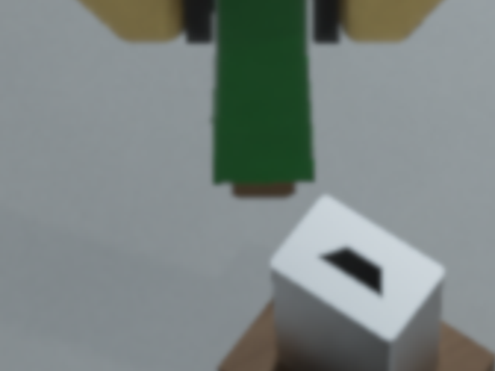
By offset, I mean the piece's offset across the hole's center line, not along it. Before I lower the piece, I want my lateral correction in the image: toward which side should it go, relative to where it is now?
The right.
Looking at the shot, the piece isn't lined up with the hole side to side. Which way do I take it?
Right
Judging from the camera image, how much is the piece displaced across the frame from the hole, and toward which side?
7 mm toward the left
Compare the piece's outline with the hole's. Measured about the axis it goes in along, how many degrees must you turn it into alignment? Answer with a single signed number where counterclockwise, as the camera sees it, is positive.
-38 degrees
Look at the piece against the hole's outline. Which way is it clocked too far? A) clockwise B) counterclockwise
B
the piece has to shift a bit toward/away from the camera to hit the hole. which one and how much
toward, 4 mm
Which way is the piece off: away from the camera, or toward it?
away
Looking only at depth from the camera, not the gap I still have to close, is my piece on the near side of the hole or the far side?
It's on the far side.
